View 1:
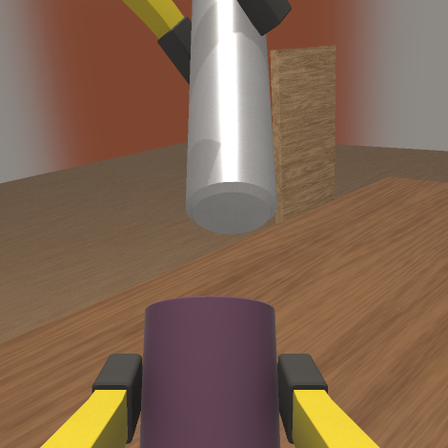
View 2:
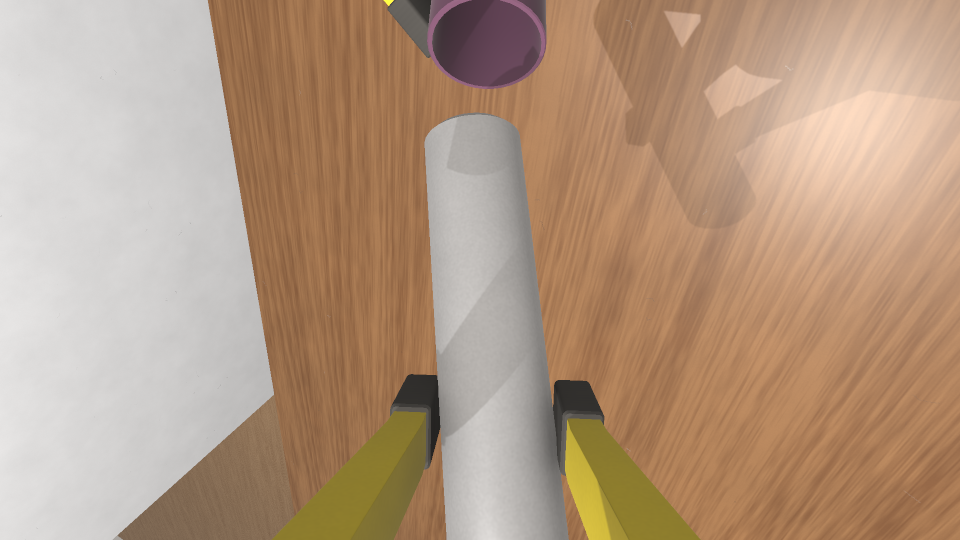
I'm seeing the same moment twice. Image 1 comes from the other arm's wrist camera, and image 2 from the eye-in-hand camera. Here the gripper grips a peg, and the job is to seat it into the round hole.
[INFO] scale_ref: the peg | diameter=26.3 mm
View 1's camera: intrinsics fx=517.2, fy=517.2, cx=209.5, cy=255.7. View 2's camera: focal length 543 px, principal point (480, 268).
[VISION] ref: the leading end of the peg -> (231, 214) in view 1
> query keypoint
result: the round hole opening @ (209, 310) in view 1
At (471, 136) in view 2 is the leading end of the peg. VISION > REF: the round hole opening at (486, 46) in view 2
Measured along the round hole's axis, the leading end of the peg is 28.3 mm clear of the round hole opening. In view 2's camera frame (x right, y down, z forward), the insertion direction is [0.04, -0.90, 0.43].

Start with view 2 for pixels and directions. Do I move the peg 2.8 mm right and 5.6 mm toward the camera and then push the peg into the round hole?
Not yet. Tilt the peg's back end 7° left and 6° toward the camera, pivoting on its tip. Then make that move, and push it straight in.
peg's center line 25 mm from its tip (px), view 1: (230, 145)
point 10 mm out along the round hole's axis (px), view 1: (209, 274)
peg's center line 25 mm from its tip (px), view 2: (479, 219)
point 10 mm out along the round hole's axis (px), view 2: (485, 72)
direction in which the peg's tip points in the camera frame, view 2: [-0.08, -0.94, 0.32]
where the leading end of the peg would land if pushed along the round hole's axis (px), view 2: (476, 61)
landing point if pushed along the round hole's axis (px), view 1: (232, 311)
